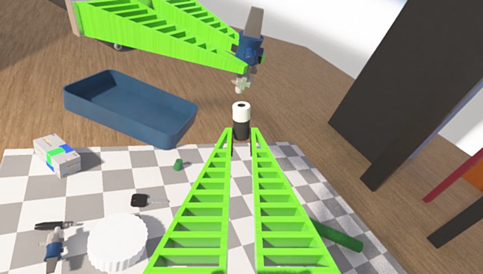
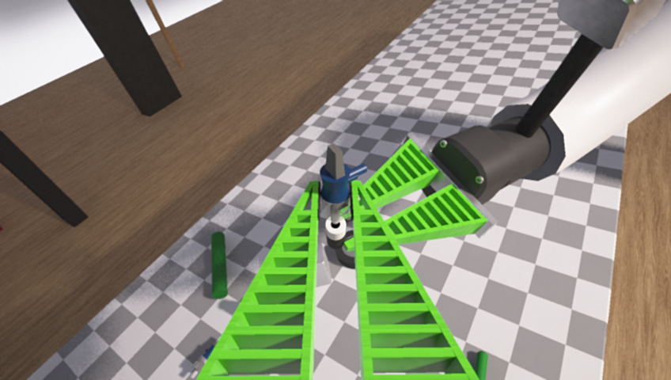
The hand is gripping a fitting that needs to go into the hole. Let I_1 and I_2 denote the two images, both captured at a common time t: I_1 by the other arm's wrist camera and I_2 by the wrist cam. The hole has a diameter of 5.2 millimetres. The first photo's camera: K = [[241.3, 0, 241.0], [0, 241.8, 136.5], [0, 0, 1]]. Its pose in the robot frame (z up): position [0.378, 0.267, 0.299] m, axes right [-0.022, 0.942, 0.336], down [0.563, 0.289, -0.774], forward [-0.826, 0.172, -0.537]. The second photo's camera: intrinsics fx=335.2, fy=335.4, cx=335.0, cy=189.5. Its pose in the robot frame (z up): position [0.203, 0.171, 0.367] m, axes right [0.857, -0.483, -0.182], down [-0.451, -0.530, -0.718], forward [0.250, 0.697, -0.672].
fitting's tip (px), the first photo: x=238, y=91
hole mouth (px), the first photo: x=241, y=105
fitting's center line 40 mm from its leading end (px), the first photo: x=253, y=24
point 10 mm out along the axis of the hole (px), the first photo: x=241, y=90
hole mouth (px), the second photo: x=335, y=224
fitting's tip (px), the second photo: x=335, y=220
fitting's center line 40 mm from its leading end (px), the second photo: x=334, y=162
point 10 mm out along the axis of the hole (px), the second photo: x=335, y=216
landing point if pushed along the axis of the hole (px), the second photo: x=335, y=227
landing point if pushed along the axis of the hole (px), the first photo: x=238, y=104
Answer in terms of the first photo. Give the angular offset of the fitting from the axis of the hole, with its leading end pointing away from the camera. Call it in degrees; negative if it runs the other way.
8
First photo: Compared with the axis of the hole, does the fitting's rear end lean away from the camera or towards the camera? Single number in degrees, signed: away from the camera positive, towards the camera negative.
-8
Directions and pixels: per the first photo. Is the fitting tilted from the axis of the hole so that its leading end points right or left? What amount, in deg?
left, 12°
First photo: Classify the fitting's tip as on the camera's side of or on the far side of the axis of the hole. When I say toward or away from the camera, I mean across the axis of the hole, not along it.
far side
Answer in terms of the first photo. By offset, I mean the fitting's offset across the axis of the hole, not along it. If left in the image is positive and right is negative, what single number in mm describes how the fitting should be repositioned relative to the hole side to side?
-2 mm
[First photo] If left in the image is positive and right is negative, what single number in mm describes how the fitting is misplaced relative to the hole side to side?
+2 mm
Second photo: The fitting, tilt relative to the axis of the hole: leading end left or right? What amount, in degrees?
left, 1°
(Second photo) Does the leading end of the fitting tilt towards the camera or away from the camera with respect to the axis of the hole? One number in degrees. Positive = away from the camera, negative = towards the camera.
-14
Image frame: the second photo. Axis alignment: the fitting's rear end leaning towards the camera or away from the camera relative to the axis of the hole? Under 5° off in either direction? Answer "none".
away
